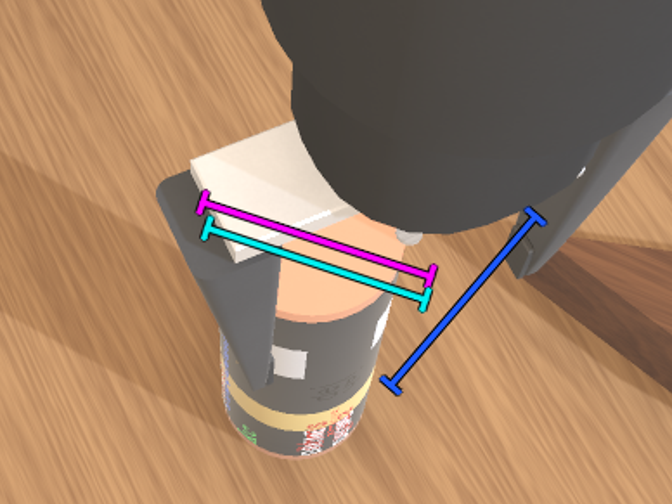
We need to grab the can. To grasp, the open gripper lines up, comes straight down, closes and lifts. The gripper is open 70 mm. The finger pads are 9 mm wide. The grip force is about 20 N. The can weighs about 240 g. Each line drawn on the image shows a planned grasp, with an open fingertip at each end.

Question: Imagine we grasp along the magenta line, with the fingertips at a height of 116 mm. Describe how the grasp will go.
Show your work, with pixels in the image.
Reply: Open fingertips: (202, 202) and (430, 276)
Way in: clear.
The fingers overlap it by 18 mm from their tips.
Width at the pads: 52 mm
Once gripped, the pads press on it about 5° from head-on.
Weight: about 240 g
Center of mass: (301, 320), 6 mm horizontally from the middle of where it's gripped
The pads can hold that.
Answer: It's held firmly, and lifts cleanly.
